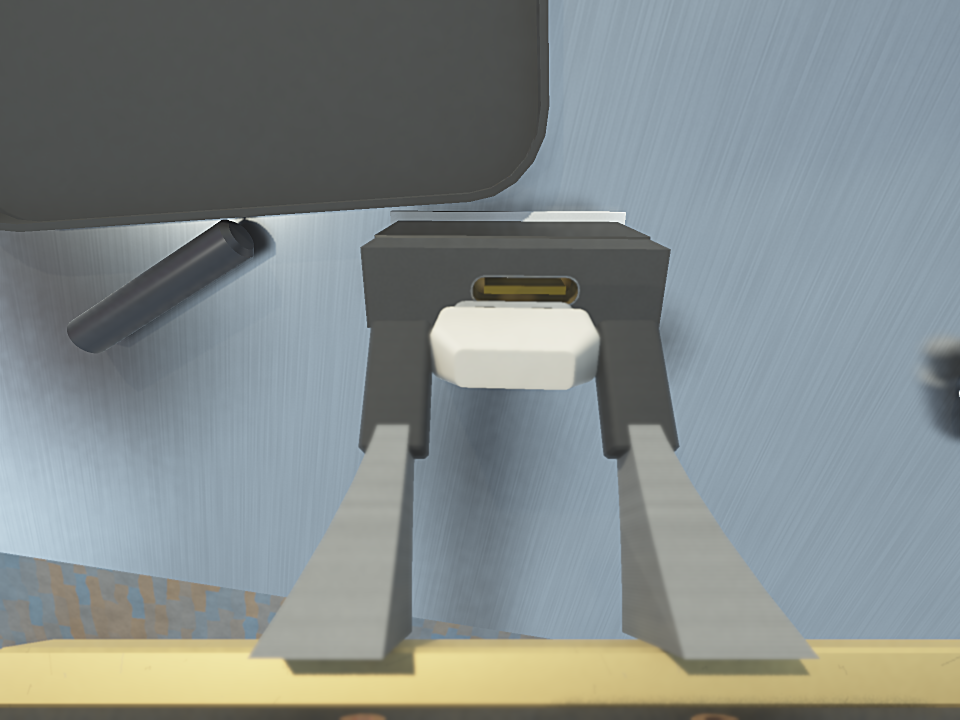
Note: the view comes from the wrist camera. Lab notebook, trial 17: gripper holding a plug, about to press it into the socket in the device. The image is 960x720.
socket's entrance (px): (525, 291)
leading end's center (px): (512, 315)
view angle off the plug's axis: 17°
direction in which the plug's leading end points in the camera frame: [0.06, -0.37, 0.93]
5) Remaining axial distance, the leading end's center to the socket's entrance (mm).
Unclear when looking along the axis: about 13 to 26 mm. A look from the side would settle it.
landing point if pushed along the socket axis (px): (509, 292)
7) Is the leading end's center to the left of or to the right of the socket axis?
left
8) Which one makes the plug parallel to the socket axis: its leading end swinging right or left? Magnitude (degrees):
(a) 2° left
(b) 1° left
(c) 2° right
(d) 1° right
a
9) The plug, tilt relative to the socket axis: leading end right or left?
right
